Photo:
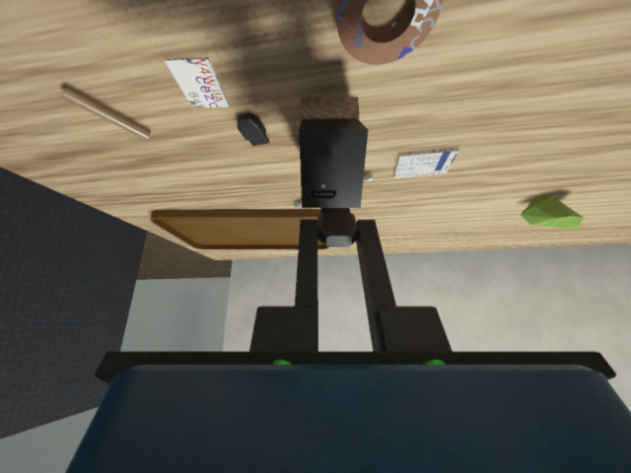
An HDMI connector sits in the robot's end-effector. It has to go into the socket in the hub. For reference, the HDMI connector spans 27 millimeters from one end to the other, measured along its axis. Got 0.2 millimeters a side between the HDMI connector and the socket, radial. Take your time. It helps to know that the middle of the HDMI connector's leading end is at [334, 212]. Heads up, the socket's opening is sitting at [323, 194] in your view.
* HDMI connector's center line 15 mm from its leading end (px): [337, 227]
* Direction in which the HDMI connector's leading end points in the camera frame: [0.00, -0.53, 0.85]
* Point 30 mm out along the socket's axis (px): [324, 219]
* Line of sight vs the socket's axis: 23 deg
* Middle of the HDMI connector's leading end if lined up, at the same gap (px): [324, 213]
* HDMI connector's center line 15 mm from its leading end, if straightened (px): [337, 227]
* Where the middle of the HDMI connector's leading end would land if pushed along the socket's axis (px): [332, 193]

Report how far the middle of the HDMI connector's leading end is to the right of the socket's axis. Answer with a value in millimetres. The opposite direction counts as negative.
5.2

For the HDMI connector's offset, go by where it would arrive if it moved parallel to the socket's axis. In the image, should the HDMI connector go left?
Yes

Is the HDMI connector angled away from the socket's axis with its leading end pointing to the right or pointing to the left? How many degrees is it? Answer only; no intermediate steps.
0 deg

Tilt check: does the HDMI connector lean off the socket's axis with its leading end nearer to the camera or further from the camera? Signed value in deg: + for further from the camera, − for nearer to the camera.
0
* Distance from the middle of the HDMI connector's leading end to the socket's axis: 5.2 mm
